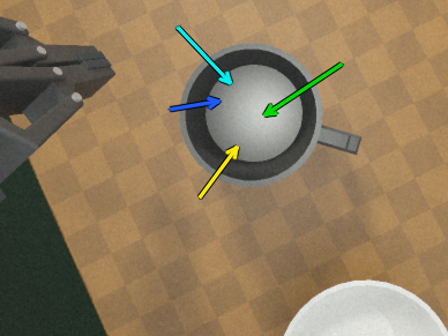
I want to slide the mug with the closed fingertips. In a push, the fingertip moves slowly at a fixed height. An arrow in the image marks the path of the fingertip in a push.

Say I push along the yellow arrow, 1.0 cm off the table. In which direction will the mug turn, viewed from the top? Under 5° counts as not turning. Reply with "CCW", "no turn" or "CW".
no turn
